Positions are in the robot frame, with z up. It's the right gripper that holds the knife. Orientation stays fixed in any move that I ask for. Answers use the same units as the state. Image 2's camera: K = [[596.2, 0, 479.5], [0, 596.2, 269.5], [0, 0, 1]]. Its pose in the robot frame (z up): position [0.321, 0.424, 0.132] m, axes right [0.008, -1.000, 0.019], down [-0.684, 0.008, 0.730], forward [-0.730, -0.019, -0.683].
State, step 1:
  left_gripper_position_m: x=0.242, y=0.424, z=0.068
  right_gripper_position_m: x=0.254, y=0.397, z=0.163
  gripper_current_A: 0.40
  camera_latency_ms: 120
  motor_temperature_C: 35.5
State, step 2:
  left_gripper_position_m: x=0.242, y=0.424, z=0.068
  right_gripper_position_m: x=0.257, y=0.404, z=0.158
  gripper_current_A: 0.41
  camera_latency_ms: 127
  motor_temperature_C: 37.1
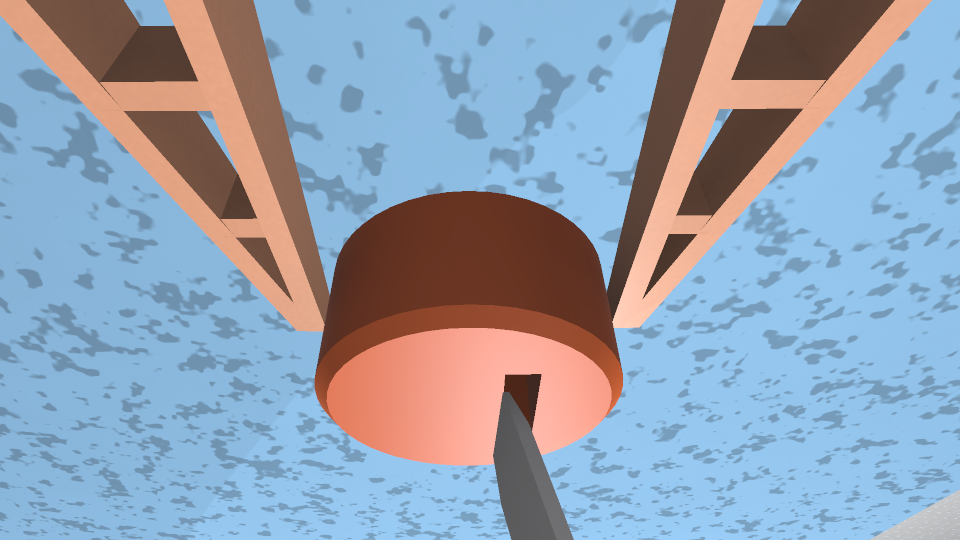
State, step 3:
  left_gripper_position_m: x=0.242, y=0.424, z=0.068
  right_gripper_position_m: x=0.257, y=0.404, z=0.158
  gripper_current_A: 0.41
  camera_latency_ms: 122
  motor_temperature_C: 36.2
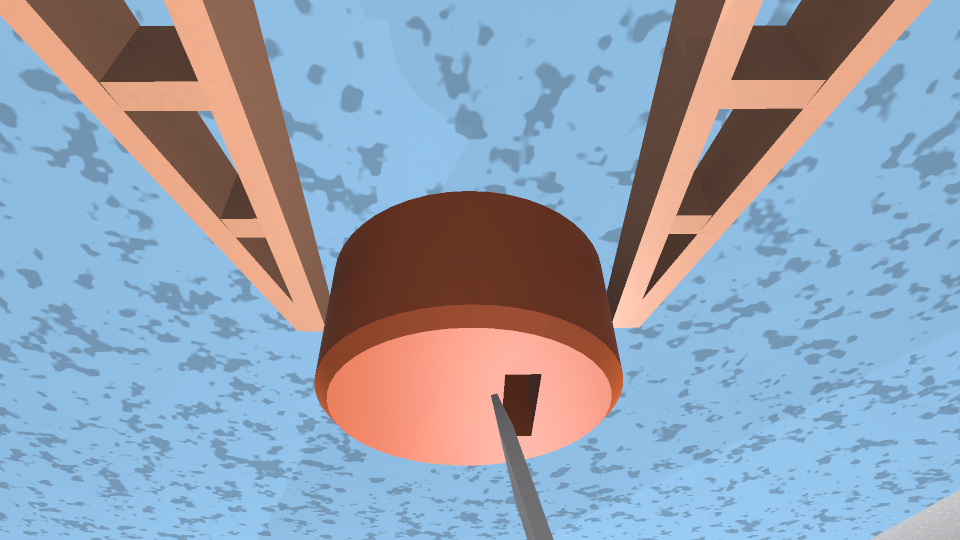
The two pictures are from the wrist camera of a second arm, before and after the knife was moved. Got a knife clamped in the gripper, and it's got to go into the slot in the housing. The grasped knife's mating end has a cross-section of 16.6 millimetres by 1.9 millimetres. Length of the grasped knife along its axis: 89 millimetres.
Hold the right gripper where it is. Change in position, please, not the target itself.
x=0.000, y=0.000, z=0.000
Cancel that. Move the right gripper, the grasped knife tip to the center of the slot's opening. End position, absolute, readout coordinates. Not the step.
x=0.258, y=0.401, z=0.156
